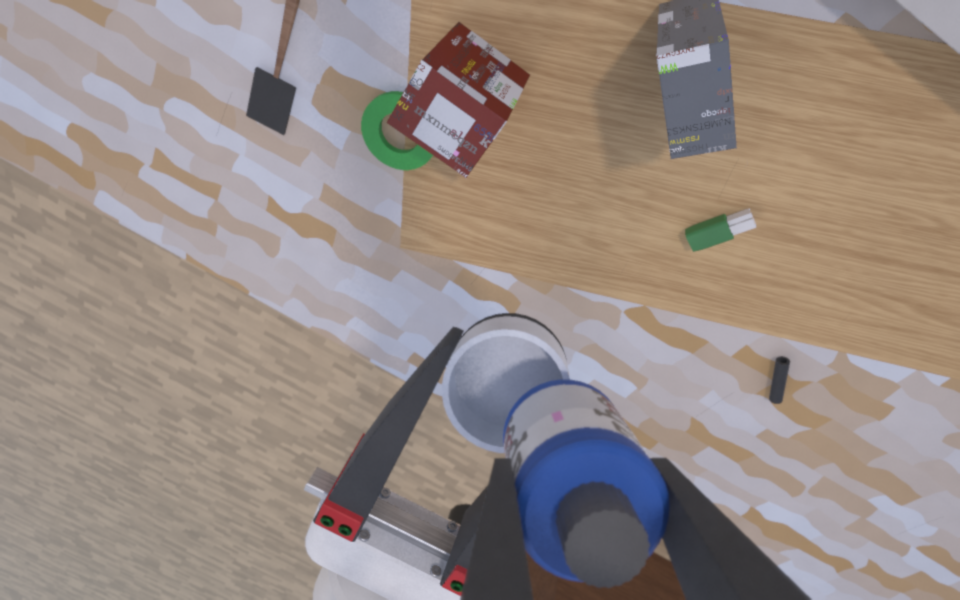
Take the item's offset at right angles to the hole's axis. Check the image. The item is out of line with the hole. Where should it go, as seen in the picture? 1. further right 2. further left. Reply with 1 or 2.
2
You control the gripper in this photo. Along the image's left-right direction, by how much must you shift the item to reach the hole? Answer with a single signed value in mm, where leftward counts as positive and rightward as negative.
+16 mm
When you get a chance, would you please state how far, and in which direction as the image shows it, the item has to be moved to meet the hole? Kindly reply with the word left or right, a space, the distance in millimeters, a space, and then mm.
left 16 mm
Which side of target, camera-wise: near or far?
Far.
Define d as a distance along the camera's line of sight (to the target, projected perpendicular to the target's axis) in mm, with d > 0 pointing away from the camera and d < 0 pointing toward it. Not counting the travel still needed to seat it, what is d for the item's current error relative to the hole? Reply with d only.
9
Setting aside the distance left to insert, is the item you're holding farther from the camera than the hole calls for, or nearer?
Farther
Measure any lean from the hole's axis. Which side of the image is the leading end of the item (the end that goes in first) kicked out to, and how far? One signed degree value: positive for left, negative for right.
6.4°
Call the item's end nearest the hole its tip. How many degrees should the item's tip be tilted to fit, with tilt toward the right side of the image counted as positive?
6.4°
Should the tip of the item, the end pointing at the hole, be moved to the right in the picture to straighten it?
Yes
